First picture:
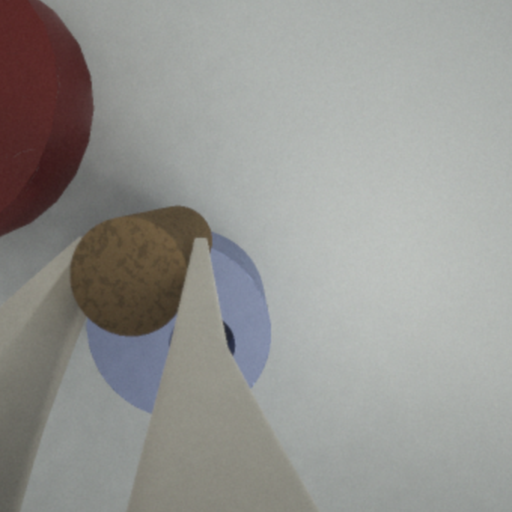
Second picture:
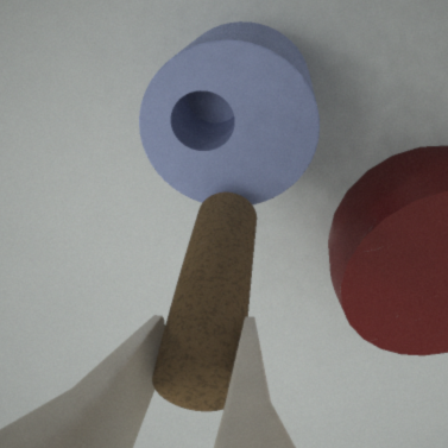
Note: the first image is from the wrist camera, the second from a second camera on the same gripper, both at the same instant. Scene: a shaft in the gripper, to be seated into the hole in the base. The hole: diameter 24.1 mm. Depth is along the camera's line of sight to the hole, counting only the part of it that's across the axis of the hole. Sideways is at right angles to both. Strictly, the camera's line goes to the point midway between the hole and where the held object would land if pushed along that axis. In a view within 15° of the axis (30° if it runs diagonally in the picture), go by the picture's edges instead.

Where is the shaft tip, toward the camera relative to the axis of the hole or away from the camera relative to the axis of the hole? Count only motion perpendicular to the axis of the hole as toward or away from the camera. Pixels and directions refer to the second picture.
away

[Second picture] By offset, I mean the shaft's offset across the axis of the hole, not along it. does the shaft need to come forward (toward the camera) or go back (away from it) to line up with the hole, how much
forward, 34 mm

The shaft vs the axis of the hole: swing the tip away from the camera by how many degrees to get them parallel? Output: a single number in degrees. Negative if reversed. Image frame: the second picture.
0

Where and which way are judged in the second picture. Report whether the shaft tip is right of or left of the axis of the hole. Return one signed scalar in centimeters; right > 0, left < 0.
2.0

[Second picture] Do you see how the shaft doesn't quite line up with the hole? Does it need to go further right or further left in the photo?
It needs to go further left.
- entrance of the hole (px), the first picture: (201, 344)
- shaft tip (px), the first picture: (177, 240)
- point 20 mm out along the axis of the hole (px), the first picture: (197, 362)
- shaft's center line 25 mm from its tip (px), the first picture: (167, 248)
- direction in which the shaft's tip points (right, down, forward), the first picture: [0.00, 0.00, 1.00]
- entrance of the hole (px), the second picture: (202, 121)
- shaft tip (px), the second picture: (227, 217)
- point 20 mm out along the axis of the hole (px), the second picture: (192, 142)
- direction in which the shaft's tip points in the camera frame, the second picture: [0.00, -0.66, 0.76]
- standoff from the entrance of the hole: 0.6 cm
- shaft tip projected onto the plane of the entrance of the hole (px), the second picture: (229, 209)
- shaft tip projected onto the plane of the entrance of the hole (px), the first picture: (179, 238)

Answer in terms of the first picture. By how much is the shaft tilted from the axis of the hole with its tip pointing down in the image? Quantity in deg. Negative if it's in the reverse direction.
0
